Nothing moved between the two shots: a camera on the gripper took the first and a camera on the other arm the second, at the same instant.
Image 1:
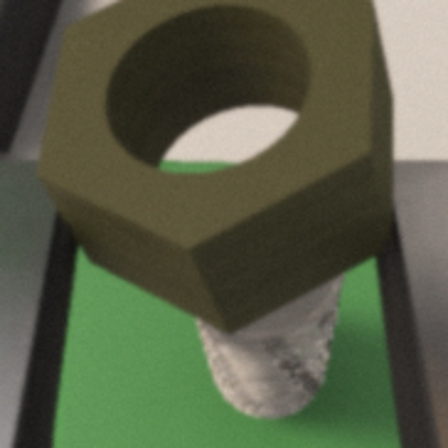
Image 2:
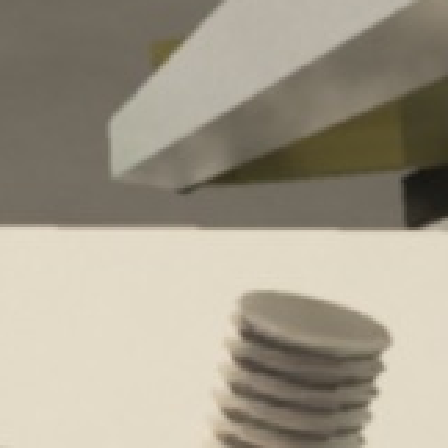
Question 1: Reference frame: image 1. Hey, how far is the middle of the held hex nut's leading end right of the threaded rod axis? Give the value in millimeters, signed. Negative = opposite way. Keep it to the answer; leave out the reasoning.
-1.0
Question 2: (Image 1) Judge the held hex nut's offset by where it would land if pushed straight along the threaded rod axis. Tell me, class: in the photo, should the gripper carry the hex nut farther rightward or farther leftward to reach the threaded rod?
It should carry it farther rightward.
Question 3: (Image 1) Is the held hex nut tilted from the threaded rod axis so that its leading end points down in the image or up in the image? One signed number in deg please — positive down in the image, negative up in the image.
17.2
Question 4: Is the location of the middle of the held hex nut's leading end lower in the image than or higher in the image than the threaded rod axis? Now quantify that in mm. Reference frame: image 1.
Higher, 2.3 mm
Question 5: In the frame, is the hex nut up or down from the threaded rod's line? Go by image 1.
It's up from the line in the frame.
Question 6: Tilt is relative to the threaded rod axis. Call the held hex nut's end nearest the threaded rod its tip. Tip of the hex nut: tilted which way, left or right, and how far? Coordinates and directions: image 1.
10.8° to the right
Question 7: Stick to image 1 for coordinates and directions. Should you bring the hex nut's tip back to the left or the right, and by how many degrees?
The left, 10.8°
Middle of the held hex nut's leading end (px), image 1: (244, 183)
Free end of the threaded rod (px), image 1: (262, 254)
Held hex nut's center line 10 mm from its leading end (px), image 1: (207, 87)
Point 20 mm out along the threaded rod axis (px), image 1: (257, 168)
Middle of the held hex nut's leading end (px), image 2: (319, 174)
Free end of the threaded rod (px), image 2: (314, 315)
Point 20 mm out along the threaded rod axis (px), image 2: (386, 39)
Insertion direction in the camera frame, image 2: [-0.21, 0.92, 0.33]
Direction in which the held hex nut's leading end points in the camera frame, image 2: [0.09, 0.98, 0.16]
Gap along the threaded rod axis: 9.6 mm
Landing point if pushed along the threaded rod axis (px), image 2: (286, 303)
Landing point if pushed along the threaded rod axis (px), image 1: (248, 223)
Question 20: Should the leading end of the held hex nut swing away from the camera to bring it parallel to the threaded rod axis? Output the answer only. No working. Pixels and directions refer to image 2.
Yes
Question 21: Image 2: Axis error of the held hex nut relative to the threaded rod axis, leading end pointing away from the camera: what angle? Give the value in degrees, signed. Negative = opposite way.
-8.3
